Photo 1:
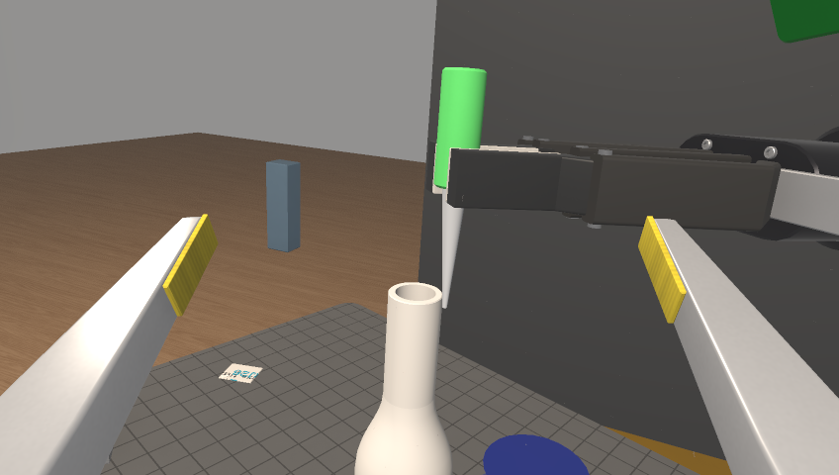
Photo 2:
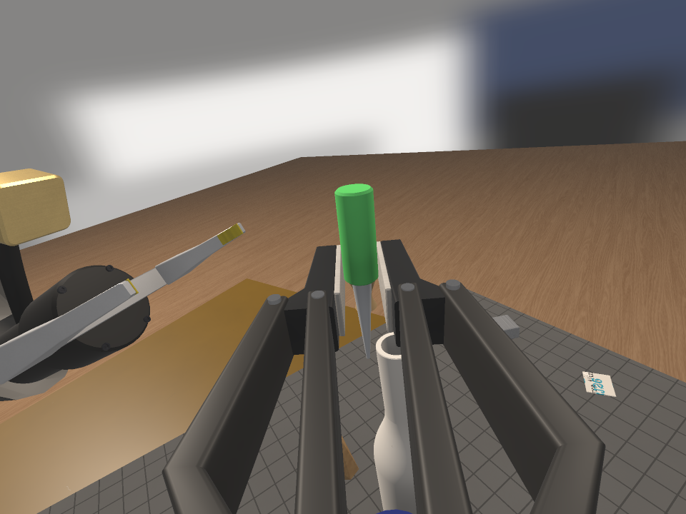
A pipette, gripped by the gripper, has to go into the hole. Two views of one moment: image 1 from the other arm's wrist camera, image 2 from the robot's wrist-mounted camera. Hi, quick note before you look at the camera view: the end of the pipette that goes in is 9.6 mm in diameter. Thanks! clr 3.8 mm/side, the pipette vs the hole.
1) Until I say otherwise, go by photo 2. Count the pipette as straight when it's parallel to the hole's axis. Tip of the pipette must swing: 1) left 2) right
2
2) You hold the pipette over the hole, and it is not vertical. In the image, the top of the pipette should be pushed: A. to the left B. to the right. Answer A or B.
A
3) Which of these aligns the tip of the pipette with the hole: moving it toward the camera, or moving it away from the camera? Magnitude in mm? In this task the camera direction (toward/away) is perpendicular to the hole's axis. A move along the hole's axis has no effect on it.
8.2 mm away
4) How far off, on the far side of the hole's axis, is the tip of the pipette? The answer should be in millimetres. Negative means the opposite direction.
-8.2
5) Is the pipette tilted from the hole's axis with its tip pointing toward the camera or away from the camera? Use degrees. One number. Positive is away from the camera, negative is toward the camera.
1
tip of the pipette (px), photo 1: [444, 307]
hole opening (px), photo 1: [415, 292]
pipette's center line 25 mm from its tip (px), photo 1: [449, 246]
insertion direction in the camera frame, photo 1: [-0.06, 0.95, 0.30]
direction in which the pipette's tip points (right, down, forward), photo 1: [-0.07, 0.97, 0.24]
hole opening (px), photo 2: [396, 344]
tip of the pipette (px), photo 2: [368, 357]
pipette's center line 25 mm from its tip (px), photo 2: [364, 318]
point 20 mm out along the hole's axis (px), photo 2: [393, 313]
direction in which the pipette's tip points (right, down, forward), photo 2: [0.10, 0.90, 0.43]
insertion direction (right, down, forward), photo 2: [0.15, 0.90, 0.41]
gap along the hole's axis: 0.2 mm
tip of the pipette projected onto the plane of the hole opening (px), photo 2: [368, 357]
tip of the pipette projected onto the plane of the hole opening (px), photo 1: [444, 307]
